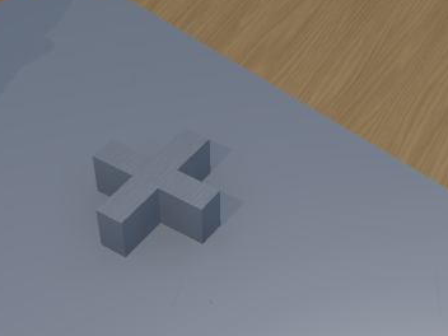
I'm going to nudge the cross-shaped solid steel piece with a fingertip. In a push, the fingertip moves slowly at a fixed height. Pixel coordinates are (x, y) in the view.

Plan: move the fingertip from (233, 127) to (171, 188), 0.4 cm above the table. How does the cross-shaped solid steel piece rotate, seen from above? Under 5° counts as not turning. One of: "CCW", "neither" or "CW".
neither
